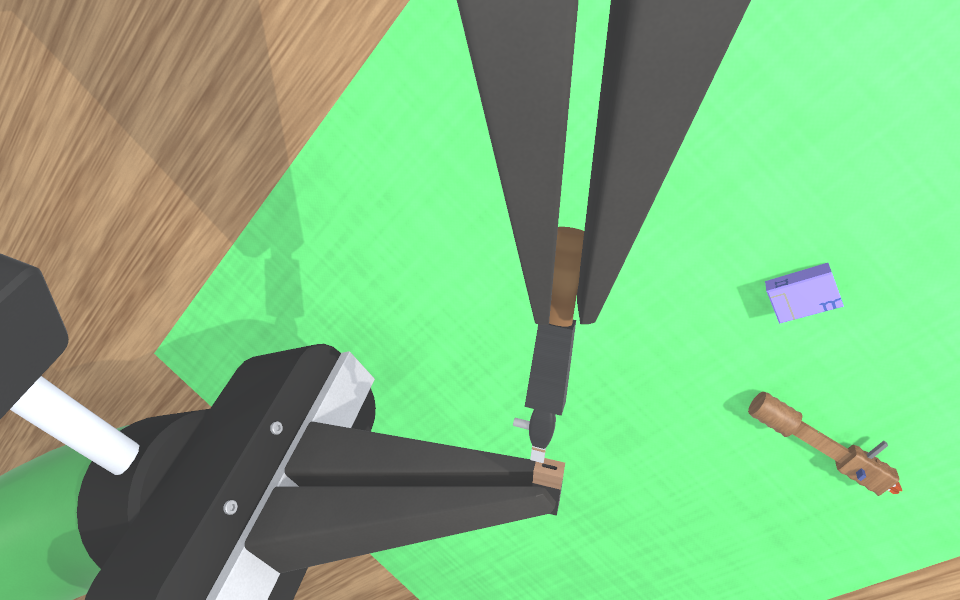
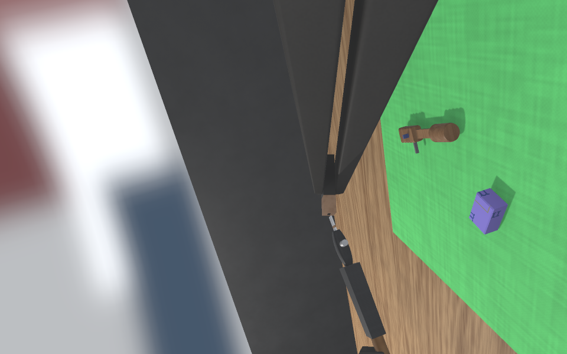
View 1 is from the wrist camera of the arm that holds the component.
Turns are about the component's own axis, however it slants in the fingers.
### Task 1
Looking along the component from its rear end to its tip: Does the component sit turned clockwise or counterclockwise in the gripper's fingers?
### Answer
Clockwise

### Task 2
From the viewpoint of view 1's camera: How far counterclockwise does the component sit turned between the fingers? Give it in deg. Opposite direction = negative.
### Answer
-17

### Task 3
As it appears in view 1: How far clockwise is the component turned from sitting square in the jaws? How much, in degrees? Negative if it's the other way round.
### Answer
17

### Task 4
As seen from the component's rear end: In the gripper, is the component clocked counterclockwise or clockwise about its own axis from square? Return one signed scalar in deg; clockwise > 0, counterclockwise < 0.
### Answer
17
